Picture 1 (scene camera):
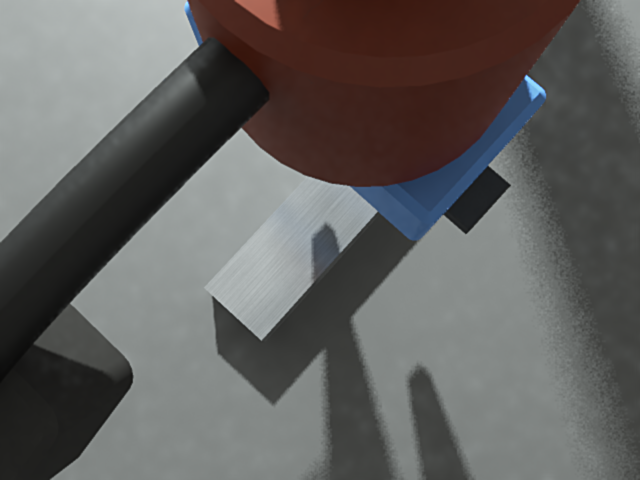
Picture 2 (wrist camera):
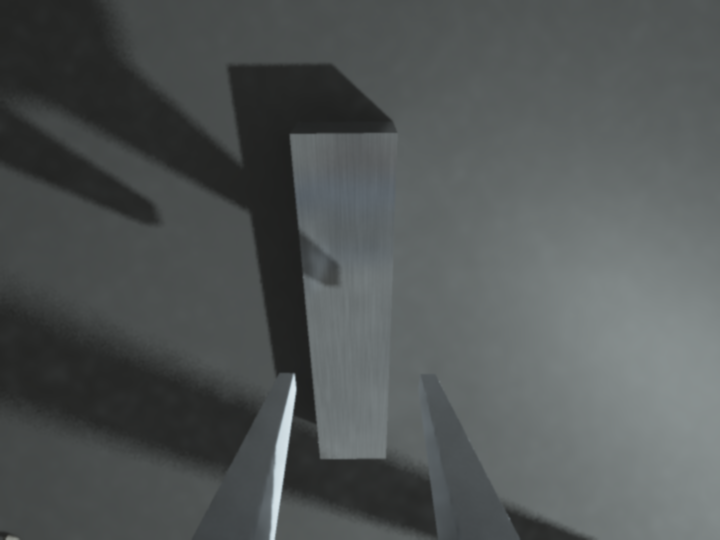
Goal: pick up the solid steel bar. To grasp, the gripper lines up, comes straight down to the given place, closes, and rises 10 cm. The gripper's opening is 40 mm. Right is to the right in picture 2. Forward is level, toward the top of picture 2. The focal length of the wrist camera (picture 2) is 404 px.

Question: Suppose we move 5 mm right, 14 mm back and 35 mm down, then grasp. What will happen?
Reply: A finger hits the solid steel bar on the way in.
